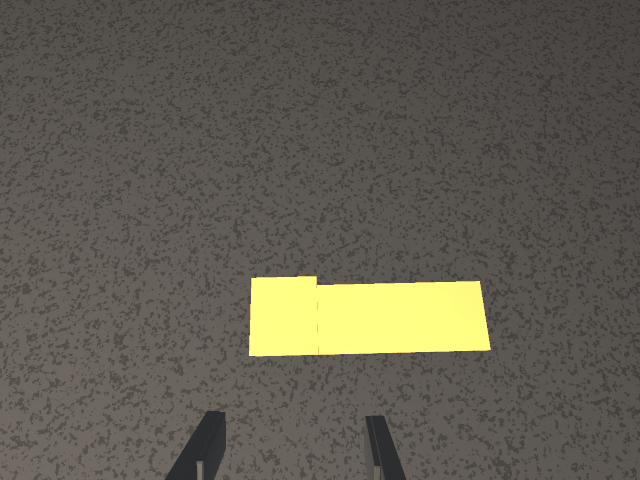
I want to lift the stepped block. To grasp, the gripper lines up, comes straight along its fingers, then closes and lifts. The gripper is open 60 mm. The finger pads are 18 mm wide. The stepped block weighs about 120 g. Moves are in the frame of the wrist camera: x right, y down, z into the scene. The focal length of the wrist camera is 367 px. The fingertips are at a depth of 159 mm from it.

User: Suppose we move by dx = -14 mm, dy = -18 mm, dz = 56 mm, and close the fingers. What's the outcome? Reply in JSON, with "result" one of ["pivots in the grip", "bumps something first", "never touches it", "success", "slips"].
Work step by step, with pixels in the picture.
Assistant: Open fingertips: (227, 349) and (329, 352)
Their height above the table: 20 mm
Way in: clear.
The fingers overlap it by 22 mm from their tips.
Width at the pads: 36 mm
Once gripped, the pads press on it head-on.
Weight: about 120 g
Center of mass: (346, 318)
The pads can hold that.
Answer: {"result": "success"}

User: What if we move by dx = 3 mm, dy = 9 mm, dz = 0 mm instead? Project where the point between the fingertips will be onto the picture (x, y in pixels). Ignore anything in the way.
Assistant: (301, 451)

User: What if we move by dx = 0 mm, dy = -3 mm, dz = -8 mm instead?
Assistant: (293, 435)
